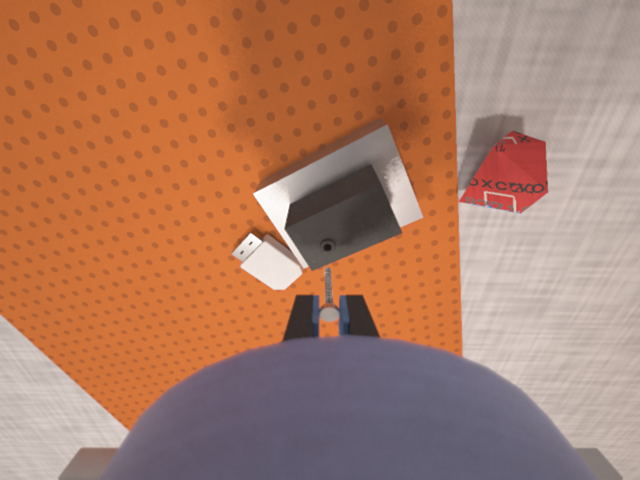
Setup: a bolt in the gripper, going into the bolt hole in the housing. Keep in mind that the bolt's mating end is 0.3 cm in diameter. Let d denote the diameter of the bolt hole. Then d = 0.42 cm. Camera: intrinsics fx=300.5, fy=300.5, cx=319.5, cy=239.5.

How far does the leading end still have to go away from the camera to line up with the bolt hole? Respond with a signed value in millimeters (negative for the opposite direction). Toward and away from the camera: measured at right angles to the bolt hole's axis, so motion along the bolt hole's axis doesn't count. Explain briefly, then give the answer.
Leading end at (327, 269), bolt hole at (327, 247)
Gap along the axis ≈ 12.4 mm
Pushed straight in, it lands at (327, 254)
Its miss has a component of 6.4 px farther from the camera
Scale that way ≈ 1.78 px/mm
Offset = 6.4 / 1.78 = 3.6 mm
=> -3.6
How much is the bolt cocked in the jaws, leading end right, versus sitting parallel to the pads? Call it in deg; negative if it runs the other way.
0
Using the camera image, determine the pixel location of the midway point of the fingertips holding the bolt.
(329, 311)
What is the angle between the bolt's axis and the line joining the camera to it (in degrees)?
37°
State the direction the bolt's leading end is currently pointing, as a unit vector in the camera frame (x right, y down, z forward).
[0.00, -0.51, 0.86]
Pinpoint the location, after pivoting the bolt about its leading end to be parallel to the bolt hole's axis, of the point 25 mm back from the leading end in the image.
(329, 310)
